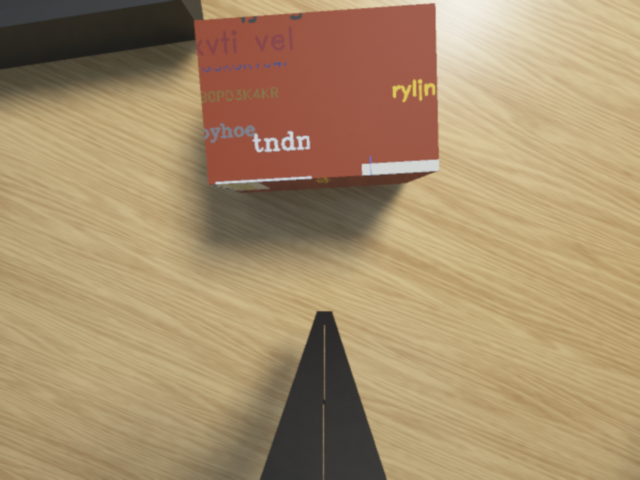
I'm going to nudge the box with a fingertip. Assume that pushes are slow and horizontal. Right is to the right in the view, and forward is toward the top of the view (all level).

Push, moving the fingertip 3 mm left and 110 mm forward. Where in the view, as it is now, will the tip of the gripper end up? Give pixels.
(318, 106)

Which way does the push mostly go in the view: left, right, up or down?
up

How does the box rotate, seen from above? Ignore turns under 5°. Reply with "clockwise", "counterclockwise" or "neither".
neither

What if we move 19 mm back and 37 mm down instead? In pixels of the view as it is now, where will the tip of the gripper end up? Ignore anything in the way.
(324, 327)

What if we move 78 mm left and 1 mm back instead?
(179, 321)

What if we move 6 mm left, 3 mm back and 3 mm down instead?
(312, 323)
